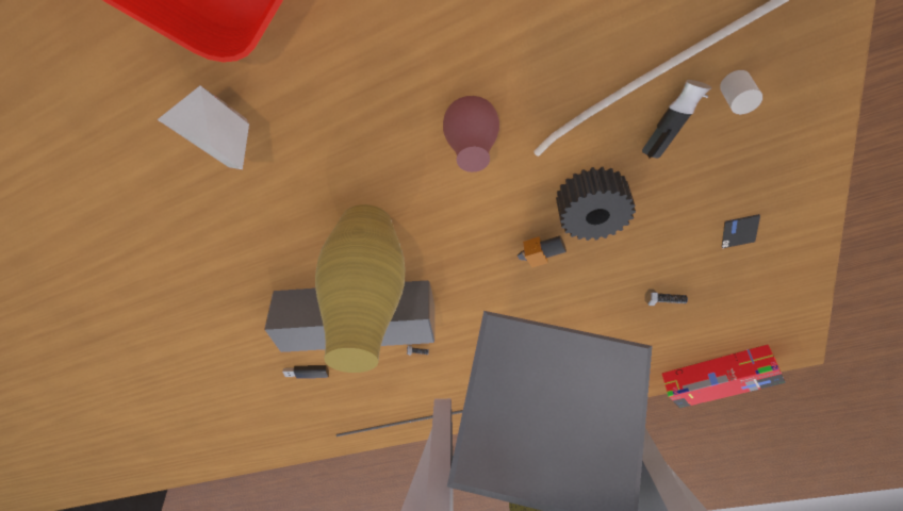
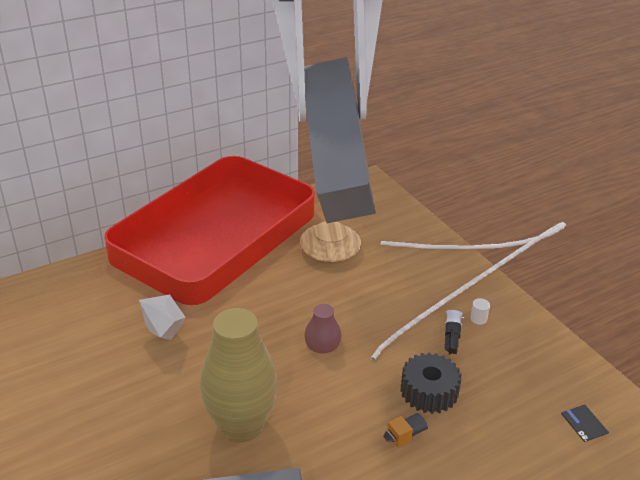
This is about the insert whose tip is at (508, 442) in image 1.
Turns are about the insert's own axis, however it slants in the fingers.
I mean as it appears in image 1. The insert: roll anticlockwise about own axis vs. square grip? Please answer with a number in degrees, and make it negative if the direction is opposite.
-14

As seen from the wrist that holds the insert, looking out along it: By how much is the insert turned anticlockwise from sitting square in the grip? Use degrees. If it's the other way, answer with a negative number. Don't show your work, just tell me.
-14

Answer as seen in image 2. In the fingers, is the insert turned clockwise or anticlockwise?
Anticlockwise
